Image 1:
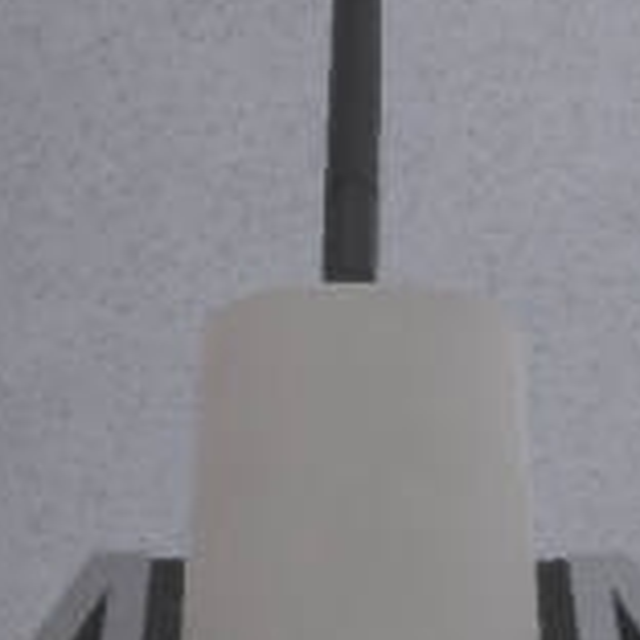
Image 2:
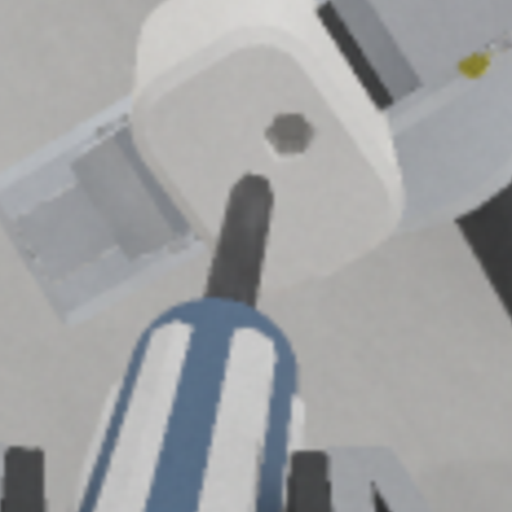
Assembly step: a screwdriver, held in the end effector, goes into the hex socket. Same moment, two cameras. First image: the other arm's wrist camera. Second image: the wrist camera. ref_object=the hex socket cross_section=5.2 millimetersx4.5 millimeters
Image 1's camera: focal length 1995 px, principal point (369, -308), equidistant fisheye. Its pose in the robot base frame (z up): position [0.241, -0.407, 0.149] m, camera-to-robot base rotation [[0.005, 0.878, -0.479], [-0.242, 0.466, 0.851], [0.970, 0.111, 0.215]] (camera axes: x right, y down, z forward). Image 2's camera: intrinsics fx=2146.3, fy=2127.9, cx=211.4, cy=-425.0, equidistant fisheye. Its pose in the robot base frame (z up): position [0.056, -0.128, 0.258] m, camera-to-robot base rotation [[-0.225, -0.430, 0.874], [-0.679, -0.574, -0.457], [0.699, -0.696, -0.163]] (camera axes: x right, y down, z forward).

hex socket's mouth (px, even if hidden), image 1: (413, 404)
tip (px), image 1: (349, 288)
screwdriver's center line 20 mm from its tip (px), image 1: (353, 117)
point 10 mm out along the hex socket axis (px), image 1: (410, 292)
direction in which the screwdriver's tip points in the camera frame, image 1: [-0.01, 0.47, -0.88]
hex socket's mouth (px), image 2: (289, 136)
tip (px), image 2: (252, 192)
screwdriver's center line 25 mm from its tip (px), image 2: (238, 258)
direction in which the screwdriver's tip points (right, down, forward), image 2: [0.07, 0.04, 1.00]
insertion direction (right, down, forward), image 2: [0.00, -0.09, 1.00]
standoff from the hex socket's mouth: 10.8 mm
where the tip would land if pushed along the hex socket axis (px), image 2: (250, 154)
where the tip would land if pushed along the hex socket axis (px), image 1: (349, 408)
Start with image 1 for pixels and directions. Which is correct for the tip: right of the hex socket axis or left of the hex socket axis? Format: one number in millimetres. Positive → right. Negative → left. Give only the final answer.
-4.5
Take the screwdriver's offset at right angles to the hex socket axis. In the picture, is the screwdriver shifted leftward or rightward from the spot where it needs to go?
It's shifted leftward.
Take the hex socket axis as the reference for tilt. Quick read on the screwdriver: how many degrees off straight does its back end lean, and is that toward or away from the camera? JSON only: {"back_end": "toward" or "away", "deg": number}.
{"back_end": "away", "deg": 9}
